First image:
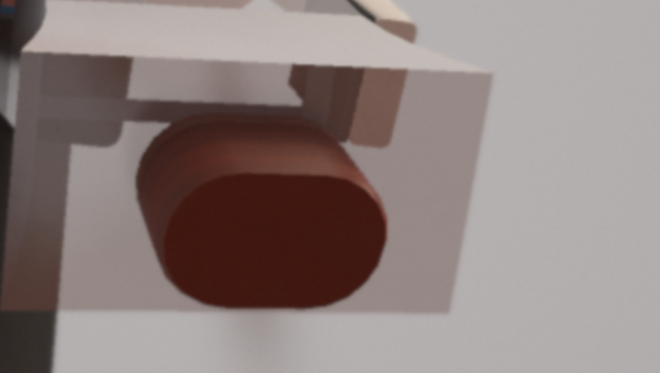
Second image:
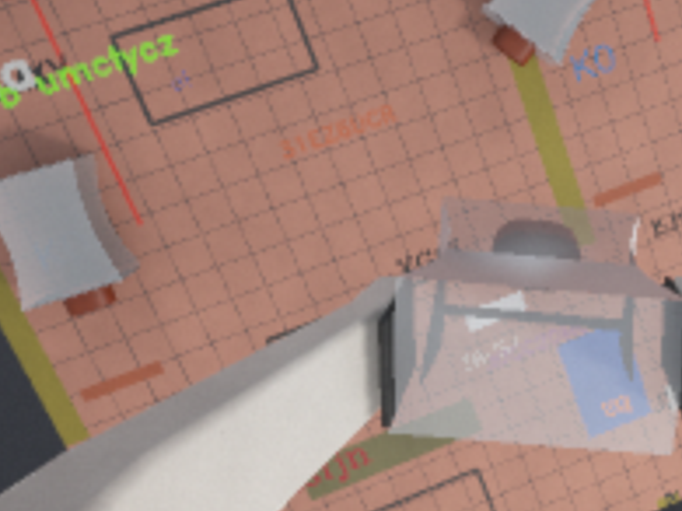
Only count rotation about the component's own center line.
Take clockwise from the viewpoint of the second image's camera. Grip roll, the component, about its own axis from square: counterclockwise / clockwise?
clockwise
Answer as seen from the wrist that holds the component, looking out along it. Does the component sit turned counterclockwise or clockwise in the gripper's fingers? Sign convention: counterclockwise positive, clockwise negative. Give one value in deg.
-5
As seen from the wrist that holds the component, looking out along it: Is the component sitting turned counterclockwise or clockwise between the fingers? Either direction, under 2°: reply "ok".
clockwise
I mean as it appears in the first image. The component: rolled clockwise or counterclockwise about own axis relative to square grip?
counterclockwise
